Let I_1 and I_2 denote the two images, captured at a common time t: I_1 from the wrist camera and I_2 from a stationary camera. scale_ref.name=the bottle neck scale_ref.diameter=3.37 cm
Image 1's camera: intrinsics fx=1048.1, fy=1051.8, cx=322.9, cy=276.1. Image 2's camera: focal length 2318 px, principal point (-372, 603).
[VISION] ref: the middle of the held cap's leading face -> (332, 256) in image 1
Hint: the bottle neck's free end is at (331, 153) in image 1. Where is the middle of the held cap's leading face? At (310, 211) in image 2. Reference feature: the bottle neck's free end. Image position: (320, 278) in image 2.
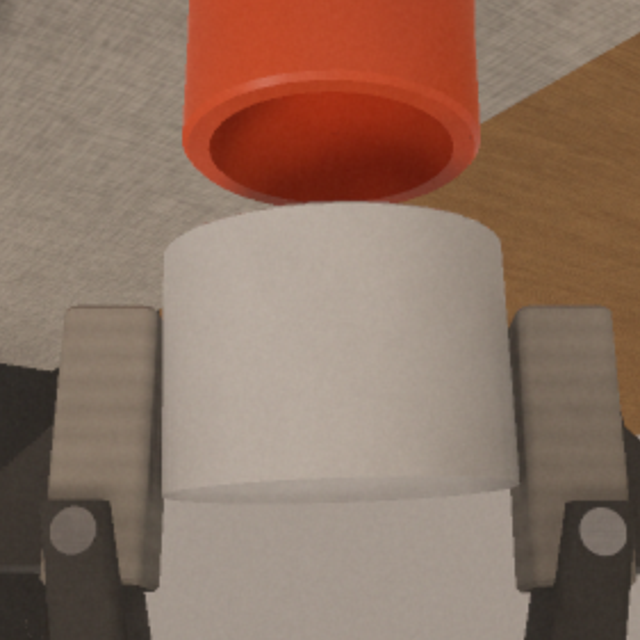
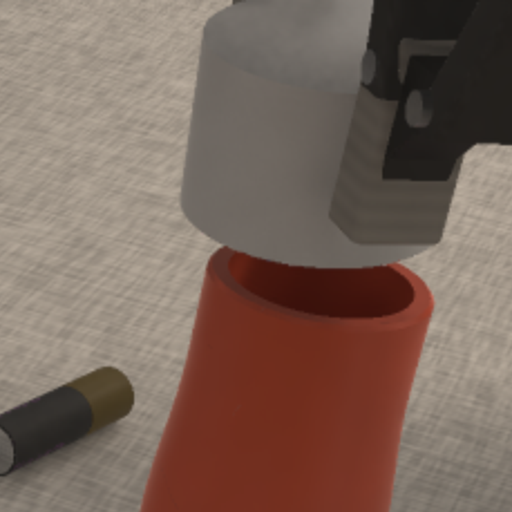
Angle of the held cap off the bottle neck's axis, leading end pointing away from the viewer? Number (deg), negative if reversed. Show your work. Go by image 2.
Leading end at (310, 211)
20 mm back along its center line: (332, 82)
If it were straight, that would be at (341, 80)
The difference has a component of 2.9 px toward the viewer
At about 2.23 px/mm, that's 2.9 / 2.23 = 1.3 mm
Its rear end leans asin(1.3 / 20) = 4° that way, so its leading end points away from the viewer
=> 4
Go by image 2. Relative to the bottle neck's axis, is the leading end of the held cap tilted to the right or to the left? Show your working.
Leading end at (310, 211)
20 mm back along its center line: (332, 82)
If it were straight, that would be at (341, 80)
The difference has a component of 8.0 px to the left
At about 7.23 px/mm, that's 8.0 / 7.23 = 1.1 mm
Its rear end leans asin(1.1 / 20) = 3° that way, so its leading end points to the right
=> Right
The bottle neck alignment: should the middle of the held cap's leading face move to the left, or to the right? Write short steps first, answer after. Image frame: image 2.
Leading end at (310, 211), bottle neck at (320, 278)
Gap along the axis ≈ 10.9 mm
Pushed straight on, it lands at (294, 278)
Its miss has a component of 25.8 px to the left
Scale that way ≈ 6.87 px/mm
Offset = 25.8 / 6.87 = 3.8 mm
=> Right
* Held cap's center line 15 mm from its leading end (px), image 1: (336, 388)
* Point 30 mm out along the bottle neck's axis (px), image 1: (330, 415)
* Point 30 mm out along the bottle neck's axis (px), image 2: (367, 86)
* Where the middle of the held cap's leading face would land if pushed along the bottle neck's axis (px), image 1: (332, 169)
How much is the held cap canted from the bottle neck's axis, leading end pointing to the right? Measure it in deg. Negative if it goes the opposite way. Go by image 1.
-2
